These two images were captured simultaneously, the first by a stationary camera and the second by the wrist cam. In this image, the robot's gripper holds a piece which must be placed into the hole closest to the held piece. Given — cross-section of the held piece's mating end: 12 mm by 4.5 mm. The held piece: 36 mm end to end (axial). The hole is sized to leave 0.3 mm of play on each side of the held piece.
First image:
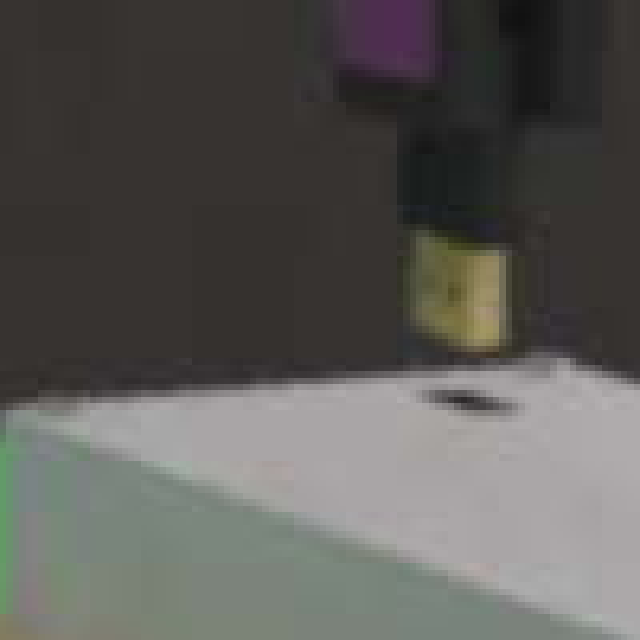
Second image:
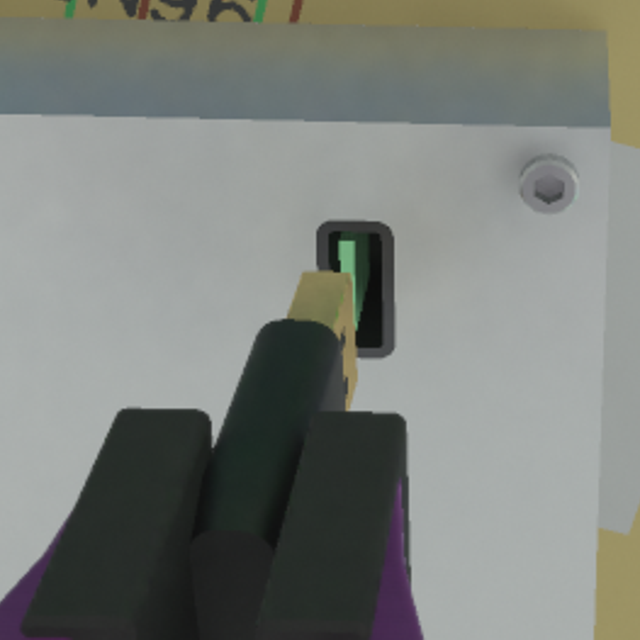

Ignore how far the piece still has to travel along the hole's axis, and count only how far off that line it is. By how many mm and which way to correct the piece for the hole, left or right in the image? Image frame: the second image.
1.5 mm right
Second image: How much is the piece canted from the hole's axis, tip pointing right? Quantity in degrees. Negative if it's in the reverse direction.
2
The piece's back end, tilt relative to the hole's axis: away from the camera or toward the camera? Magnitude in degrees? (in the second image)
5 deg away
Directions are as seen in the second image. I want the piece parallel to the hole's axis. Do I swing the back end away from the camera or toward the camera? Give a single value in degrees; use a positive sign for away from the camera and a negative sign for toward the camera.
-5
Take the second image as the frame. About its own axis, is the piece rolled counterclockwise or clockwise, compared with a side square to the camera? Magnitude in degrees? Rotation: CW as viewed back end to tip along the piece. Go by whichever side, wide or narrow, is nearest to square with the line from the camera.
18 deg counterclockwise
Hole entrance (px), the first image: (468, 401)
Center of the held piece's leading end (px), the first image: (456, 334)
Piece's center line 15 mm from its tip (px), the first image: (459, 208)
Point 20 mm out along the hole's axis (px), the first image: (471, 229)
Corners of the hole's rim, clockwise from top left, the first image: (421, 394), (458, 391), (516, 409), (479, 412)
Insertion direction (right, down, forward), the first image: [0.00, 0.99, 0.14]
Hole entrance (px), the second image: (356, 290)
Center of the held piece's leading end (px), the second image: (330, 325)
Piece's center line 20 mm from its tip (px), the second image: (285, 469)
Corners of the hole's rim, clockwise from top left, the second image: (328, 230), (381, 232), (383, 348), (331, 346)
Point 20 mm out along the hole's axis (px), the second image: (327, 406)
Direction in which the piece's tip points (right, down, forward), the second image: [0.07, -0.44, 0.90]
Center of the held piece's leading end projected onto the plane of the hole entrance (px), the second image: (342, 284)
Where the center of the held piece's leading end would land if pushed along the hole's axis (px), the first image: (455, 401)
